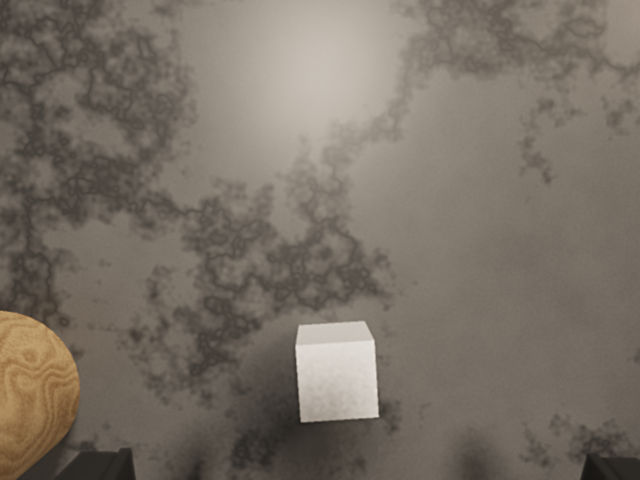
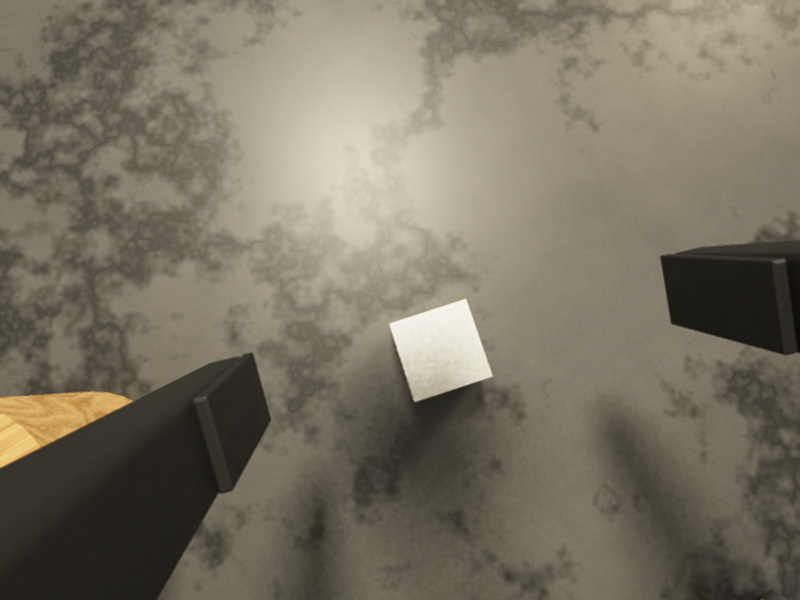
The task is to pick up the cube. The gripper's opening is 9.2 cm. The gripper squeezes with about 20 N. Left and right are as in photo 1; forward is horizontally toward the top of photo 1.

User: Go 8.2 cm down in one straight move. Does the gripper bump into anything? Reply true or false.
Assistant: true
